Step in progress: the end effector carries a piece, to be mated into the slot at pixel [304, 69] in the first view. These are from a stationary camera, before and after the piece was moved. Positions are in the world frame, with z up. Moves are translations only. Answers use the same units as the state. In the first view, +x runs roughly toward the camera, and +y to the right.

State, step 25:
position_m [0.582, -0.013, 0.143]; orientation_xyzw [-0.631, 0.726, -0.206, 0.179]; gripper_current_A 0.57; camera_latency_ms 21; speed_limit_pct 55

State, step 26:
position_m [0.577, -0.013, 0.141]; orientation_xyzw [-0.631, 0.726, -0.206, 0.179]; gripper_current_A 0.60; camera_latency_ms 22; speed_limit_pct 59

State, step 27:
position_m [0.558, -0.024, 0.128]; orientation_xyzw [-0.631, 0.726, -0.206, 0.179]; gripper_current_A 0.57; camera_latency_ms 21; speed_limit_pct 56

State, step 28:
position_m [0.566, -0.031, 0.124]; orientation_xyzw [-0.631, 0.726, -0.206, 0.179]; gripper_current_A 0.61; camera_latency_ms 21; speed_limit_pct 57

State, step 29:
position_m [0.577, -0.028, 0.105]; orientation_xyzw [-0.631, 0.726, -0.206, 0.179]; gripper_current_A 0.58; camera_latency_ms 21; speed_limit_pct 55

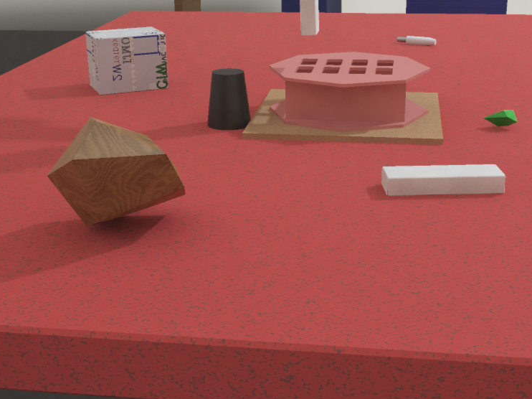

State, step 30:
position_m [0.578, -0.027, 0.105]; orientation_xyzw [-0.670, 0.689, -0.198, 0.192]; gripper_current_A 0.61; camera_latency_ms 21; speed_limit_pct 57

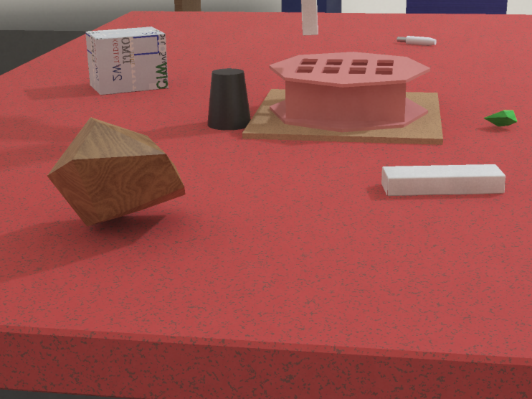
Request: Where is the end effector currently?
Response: [0.578, -0.027, 0.105]
